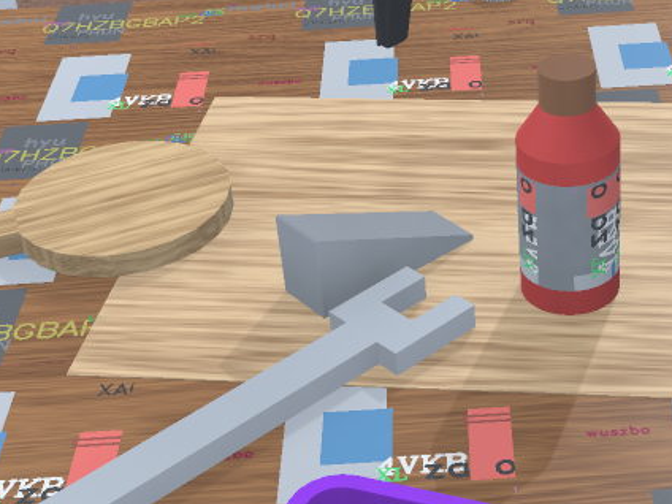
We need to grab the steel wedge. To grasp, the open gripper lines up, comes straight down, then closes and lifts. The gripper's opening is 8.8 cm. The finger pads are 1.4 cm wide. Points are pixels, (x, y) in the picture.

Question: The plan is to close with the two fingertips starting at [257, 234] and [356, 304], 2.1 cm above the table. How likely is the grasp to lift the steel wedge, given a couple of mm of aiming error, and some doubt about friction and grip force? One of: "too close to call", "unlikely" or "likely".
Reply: likely
